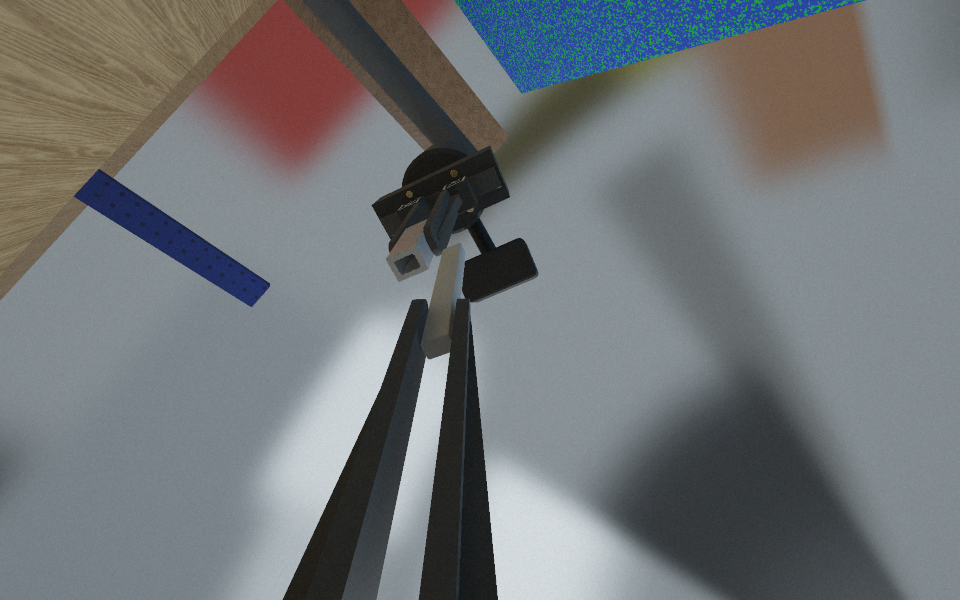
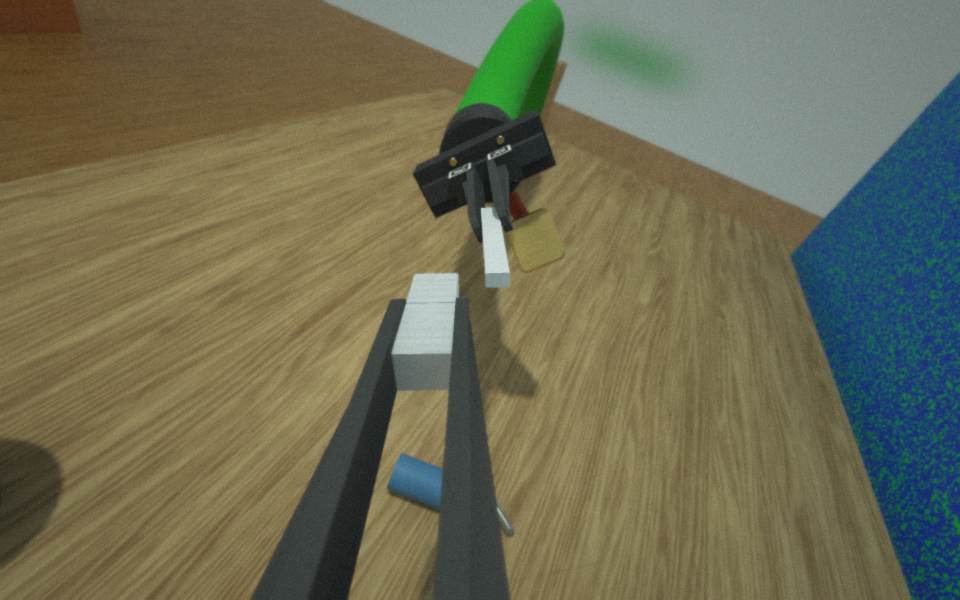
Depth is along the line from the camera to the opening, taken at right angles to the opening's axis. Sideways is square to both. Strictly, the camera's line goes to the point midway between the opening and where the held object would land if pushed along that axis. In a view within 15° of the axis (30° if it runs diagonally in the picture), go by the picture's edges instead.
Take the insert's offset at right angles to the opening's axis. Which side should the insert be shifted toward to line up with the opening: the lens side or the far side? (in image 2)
the far side
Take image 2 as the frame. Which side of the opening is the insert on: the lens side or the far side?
the lens side
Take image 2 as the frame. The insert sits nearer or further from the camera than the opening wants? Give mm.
Nearer, 4 mm.
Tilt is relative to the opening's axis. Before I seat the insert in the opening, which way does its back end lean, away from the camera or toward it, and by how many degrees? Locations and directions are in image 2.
Toward the camera, by 2 degrees.
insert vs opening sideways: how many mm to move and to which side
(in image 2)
21 mm, left
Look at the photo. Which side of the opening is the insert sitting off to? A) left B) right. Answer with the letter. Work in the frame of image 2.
B
